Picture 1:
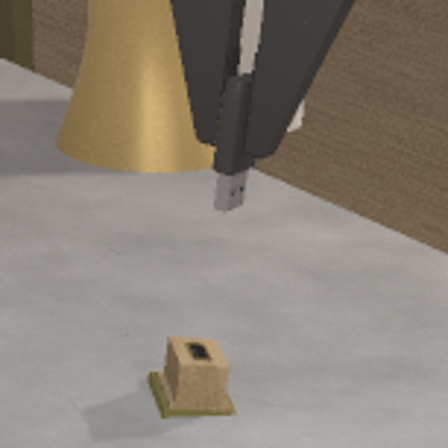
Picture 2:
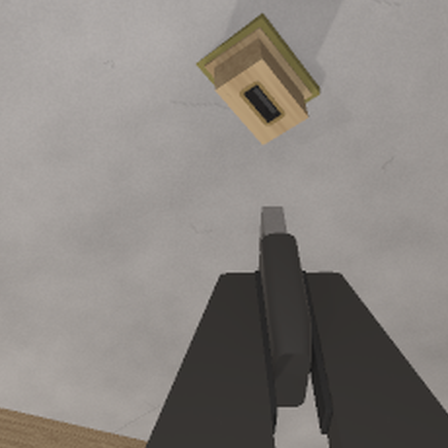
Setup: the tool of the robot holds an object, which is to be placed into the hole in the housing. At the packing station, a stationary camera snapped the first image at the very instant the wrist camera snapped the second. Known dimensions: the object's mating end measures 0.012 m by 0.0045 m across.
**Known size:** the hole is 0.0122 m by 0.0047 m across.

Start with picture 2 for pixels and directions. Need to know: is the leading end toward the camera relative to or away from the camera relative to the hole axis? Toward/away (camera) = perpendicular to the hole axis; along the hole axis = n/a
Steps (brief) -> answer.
Picture 2: leading end at [270, 226], hole at [262, 104]
Picture 1: leading end at [228, 206], hole at [198, 351]
Let g be the gap along the axis, d the offset away from picture 2's camera, and s the offset to the right in picture 2
s ≈ -2.2 mm
In picture 2 it looks 26.8 mm out along the axis: 0.52 g + 0.85 d + 0.01 s = 26.8
In picture 1 it looks 44.9 mm out along the axis: 0.93 g + 0.35 d + 0.09 s = 44.9
Solving: g = 47.6 mm, d = 2.5 mm
Final answer: away

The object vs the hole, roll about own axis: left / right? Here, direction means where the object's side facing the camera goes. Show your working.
Across its leading end, its midline runs from [260, 226] to [280, 226]
Matched to the hole, that would run from [262, 231] to [279, 221]
So it's rolled about 38° right
Final answer: right

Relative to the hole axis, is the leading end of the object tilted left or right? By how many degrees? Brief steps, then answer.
Leading end at [270, 226]
30 mm back along its center line: [285, 337]
If it were straight, that would be at [285, 337]
The difference has a component of 0.3 px right
At about 5.54 px/mm, that's 0.3 / 5.54 = 0.1 mm
Its back end leans asin(0.1 / 30) = 0° that way
Final answer: 0°

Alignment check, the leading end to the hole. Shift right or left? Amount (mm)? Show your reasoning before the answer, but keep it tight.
Leading end at [270, 226], hole at [262, 104]
Gap along the axis ≈ 47.4 mm
Pushed straight in, it lands at [255, 112]
Its miss has a component of 8.1 px left
Scale that way ≈ 3.61 px/mm
Offset = 8.1 / 3.61 = 2.2 mm
Final answer: 2.2 mm right
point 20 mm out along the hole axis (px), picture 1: [207, 292]
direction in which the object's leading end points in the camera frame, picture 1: [-0.18, 0.86, 0.48]
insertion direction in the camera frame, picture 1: [-0.18, 0.86, 0.48]
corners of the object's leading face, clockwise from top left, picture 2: [261, 205], [282, 205], [278, 246], [258, 246]
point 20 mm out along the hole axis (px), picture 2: [268, 145]
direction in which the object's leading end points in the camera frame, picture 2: [0.01, -0.58, 0.81]
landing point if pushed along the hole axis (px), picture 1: [207, 351]

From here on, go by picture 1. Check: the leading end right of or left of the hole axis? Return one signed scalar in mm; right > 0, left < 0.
2.8

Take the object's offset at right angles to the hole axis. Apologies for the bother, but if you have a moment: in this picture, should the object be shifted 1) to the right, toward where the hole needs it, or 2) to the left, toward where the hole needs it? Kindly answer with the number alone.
2
